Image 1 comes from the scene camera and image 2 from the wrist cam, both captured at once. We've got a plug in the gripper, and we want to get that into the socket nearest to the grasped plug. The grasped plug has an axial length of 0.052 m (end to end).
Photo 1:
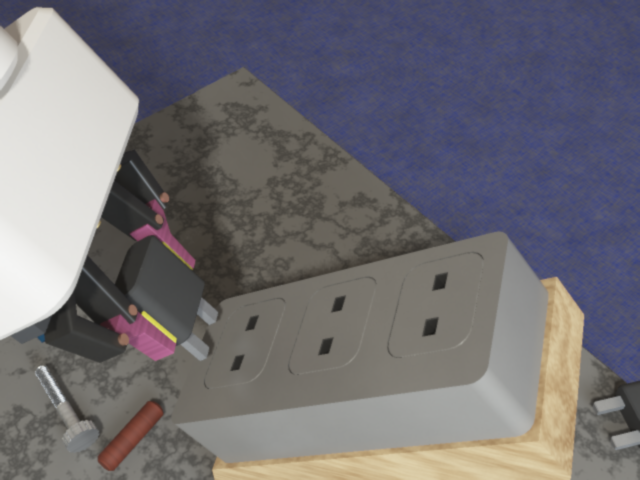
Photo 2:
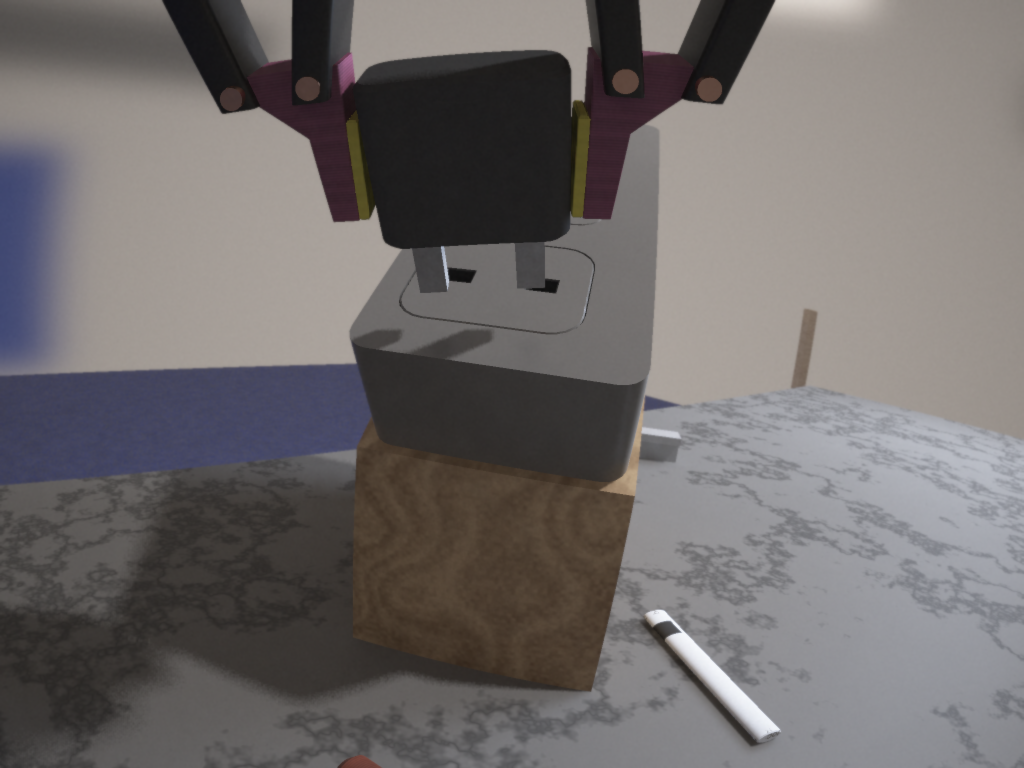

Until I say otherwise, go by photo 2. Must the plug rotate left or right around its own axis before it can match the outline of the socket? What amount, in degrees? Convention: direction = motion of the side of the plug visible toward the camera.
13 degrees left

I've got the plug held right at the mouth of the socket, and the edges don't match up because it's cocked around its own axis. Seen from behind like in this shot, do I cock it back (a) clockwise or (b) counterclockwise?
a

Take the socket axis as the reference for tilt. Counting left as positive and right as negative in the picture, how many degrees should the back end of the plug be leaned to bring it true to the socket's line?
-2°

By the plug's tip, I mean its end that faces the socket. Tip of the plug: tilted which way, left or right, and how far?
2° to the right

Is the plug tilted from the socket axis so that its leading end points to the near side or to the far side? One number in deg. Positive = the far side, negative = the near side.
2

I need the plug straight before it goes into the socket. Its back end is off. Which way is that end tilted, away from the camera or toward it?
Toward the camera.

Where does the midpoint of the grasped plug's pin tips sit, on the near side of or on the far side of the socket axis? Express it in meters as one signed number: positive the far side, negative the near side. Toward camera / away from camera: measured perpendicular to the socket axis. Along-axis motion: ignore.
-0.0143
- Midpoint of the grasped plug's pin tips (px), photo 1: [210, 336]
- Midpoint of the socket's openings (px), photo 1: [244, 342]
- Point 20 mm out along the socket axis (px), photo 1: [216, 317]
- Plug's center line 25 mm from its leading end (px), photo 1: [172, 304]
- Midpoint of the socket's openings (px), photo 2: [499, 279]
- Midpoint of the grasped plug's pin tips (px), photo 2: [482, 286]
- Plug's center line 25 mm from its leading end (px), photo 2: [473, 189]
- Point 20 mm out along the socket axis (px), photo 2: [497, 211]
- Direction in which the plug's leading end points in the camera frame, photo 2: [0.05, 0.67, 0.74]
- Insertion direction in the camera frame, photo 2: [0.01, 0.70, 0.72]
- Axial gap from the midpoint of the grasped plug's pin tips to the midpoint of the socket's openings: 0.0086 m
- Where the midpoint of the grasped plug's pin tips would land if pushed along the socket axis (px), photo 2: [484, 315]
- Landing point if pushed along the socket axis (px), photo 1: [221, 346]
